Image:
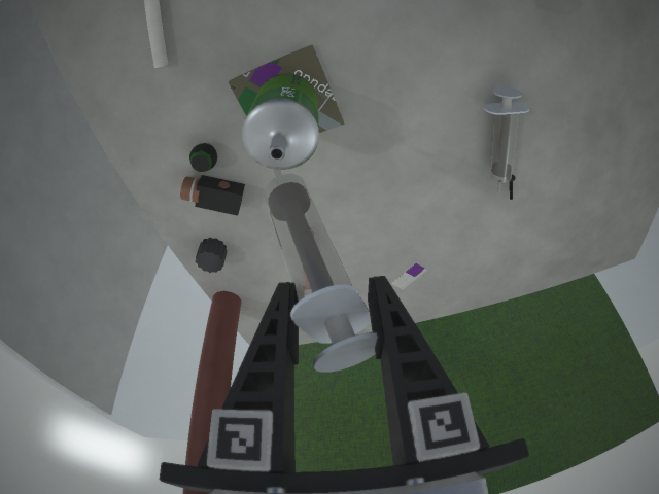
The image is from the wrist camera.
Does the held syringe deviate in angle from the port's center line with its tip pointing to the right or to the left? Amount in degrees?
left, 18.0°
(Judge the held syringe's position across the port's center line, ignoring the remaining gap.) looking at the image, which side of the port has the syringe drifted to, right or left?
right
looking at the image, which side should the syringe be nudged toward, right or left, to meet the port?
left
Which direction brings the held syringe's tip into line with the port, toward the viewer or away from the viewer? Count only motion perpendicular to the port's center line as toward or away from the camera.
toward
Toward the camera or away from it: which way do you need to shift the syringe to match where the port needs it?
Toward
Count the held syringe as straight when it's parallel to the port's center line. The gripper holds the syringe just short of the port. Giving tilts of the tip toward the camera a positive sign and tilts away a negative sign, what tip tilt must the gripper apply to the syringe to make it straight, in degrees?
-3.0°
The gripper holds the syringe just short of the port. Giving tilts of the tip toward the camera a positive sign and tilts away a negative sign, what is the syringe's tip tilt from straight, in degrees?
+3.0°
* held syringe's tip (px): (276,169)
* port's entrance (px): (276,153)
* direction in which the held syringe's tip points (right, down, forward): [-0.33, -0.73, 0.60]
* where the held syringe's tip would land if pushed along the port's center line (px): (278,158)
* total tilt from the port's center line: 18.2°
